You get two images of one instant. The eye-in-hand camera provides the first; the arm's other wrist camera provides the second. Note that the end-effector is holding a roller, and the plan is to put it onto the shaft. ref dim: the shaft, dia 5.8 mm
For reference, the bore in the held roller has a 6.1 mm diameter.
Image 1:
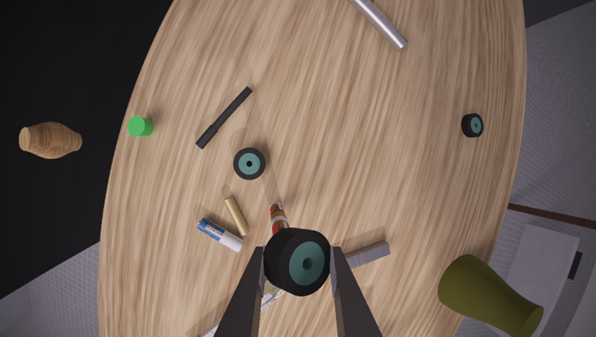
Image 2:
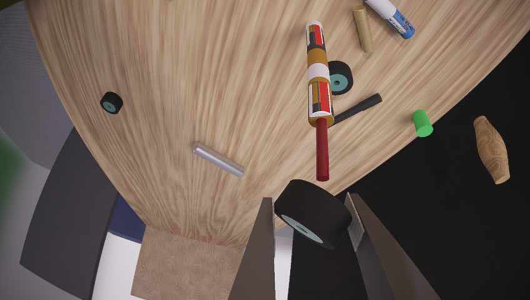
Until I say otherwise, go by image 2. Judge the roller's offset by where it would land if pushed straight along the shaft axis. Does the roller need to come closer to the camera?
Yes.

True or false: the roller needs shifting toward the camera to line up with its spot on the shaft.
True

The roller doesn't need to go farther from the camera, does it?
No, it doesn't.

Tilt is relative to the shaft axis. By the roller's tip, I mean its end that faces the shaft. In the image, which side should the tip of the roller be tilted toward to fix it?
Left

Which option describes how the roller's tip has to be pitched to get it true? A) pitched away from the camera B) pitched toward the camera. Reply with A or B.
A

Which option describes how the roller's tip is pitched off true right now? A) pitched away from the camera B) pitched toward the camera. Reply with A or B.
B
